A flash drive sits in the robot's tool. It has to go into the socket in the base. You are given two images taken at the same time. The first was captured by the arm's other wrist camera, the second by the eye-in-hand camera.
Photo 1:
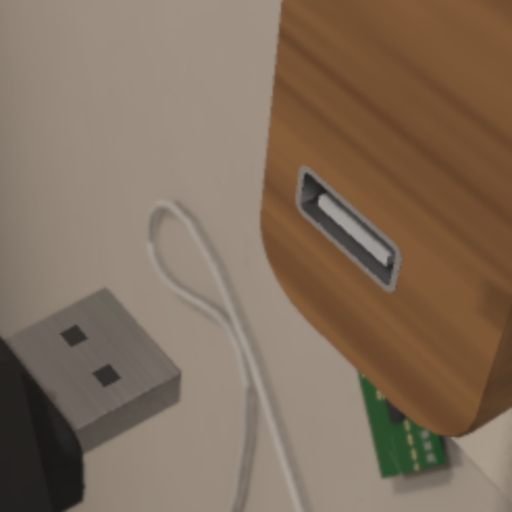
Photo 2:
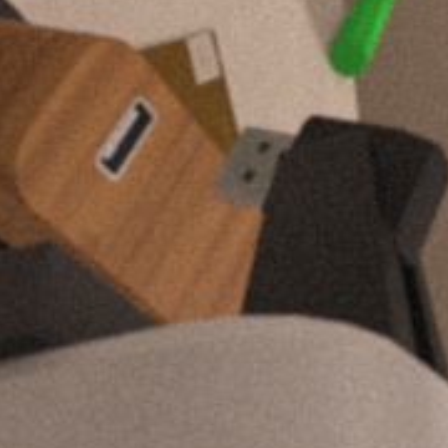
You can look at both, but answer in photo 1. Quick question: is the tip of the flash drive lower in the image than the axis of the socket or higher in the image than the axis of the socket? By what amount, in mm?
0.1 mm higher
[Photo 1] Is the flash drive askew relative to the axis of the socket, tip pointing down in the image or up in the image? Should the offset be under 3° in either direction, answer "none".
none
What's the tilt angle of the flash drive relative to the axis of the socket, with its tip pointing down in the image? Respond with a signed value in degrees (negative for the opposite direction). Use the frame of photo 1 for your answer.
1
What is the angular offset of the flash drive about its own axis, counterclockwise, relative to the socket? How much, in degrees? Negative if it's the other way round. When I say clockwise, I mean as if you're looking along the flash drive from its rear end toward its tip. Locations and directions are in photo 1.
0
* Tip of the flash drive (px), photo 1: [143, 342]
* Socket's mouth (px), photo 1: [346, 228]
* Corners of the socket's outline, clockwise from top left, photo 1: [304, 169], [397, 251], [389, 288], [300, 207]
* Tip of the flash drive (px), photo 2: [233, 163]
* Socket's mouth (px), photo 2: [127, 138]
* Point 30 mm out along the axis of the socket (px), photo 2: [266, 172]
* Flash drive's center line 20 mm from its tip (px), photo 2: [341, 186]
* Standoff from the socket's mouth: 23.5 mm
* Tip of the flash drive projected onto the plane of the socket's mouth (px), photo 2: [127, 137]
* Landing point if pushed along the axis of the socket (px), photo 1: [345, 228]
